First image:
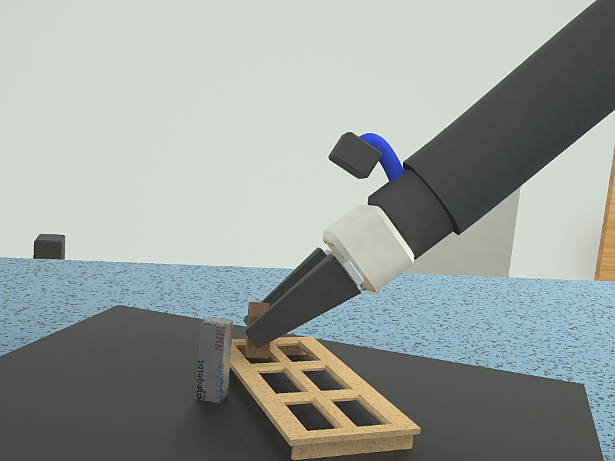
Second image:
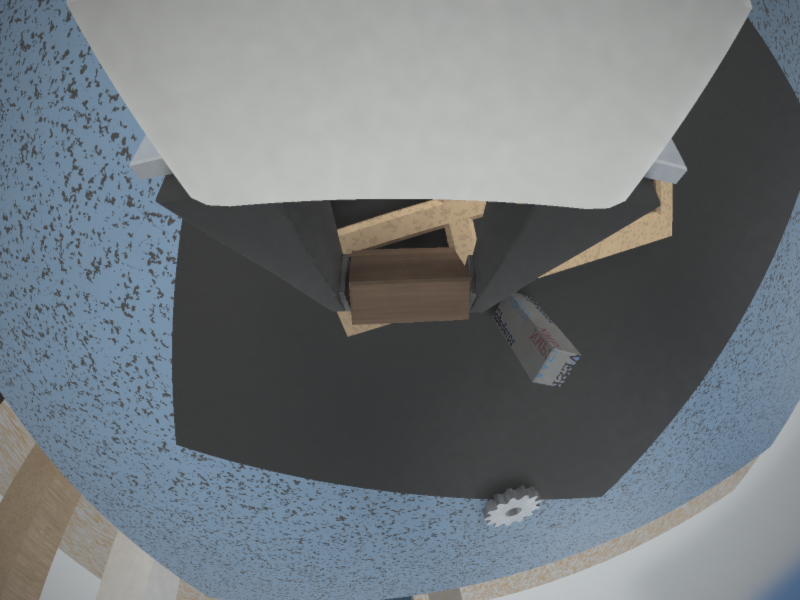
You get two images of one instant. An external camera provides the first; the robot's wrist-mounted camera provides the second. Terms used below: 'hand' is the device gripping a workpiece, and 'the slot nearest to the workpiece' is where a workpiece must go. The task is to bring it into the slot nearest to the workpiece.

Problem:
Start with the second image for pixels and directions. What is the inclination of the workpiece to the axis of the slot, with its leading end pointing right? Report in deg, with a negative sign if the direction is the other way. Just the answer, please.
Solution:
+1
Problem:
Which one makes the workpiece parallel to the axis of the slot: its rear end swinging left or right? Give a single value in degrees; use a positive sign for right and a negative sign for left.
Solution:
+1
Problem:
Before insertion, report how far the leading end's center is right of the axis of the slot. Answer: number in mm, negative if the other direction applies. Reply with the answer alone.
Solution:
+1.1
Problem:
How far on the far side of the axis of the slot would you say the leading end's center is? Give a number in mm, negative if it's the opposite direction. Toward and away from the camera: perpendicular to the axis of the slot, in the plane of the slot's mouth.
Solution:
-0.3
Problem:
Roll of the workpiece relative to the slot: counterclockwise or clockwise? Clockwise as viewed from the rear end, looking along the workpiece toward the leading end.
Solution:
Clockwise
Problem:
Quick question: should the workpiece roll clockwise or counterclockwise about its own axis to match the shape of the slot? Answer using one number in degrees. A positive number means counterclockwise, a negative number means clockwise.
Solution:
+16
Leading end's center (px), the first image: [256, 350]
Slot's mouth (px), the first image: [255, 352]
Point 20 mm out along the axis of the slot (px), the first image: [257, 327]
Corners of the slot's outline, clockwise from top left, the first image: [235, 343], [259, 342], [277, 361], [251, 362]
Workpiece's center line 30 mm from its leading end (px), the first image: [259, 312]
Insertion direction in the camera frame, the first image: [-0.09, 0.98, 0.16]
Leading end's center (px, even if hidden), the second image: [402, 266]
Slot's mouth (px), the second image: [400, 266]
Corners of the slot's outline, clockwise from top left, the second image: [341, 261], [445, 228], [455, 271], [357, 301]
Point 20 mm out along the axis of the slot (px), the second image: [405, 285]
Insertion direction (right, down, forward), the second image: [-0.12, -0.47, 0.87]
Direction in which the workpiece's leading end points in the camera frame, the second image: [-0.10, -0.48, 0.87]
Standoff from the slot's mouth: 1.9 mm
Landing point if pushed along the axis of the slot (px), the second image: [402, 264]
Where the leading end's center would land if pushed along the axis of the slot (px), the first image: [256, 352]
